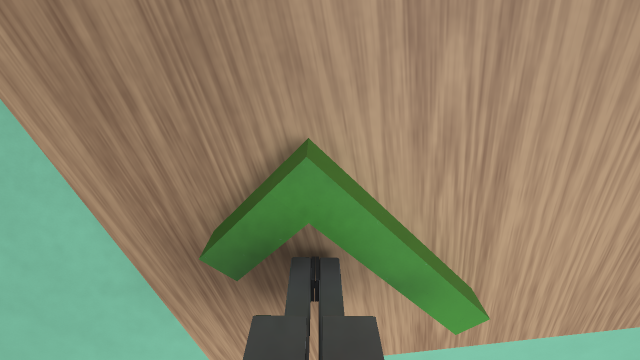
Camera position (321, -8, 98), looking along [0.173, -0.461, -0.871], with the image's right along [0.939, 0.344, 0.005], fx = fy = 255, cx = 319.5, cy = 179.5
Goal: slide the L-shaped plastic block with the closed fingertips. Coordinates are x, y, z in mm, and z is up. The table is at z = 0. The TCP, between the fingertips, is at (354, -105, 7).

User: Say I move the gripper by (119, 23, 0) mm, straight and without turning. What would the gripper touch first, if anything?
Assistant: The L-shaped plastic block

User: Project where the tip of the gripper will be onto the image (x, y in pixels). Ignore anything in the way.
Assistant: (533, 291)

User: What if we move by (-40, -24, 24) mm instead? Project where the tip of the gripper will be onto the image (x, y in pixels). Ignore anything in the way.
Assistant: (210, 325)

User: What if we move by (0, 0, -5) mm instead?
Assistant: (315, 260)

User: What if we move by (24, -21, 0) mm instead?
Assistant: (343, 301)
